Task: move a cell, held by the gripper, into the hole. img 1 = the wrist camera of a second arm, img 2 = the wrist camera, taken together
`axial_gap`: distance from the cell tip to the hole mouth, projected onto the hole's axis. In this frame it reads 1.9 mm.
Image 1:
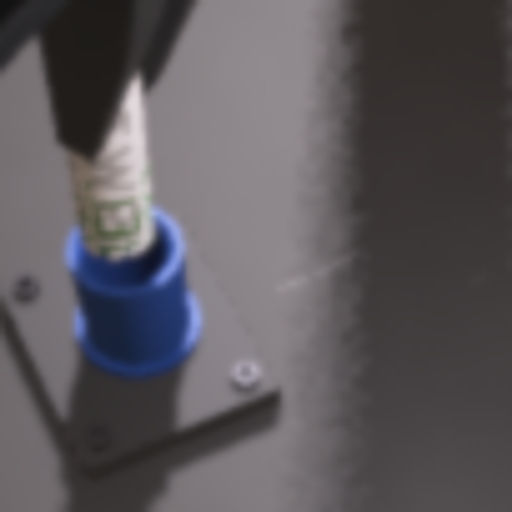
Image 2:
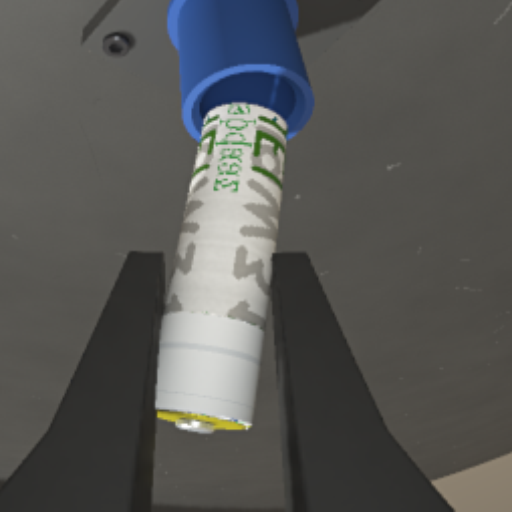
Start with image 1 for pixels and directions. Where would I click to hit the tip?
(117, 236)
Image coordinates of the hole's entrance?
(124, 248)
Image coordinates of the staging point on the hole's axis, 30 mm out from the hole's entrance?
(104, 138)
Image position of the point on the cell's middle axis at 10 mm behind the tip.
(111, 192)
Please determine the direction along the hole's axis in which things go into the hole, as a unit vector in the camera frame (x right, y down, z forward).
[-0.01, 0.45, 0.89]
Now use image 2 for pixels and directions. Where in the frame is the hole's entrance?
(249, 111)
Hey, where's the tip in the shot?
(246, 126)
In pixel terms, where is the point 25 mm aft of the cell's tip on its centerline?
(224, 260)
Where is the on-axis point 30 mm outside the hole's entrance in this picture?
(275, 264)
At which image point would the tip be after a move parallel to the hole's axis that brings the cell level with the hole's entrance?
(244, 118)
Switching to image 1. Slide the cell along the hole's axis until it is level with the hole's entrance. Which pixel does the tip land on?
(118, 242)
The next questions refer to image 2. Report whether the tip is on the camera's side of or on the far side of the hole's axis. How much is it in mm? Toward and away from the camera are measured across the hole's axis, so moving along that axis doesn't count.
Far side, 2 mm
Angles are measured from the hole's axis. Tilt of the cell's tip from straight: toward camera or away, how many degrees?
Toward, 5°
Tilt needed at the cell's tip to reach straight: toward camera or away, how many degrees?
Away, 5°
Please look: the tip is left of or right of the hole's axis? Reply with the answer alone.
Left
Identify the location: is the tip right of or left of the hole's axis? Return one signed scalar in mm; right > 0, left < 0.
-1
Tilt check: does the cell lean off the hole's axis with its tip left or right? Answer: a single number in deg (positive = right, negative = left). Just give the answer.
15
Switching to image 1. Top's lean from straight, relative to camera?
15° away from the camera.
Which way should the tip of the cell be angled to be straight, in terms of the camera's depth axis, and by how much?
Away from the camera, 15°
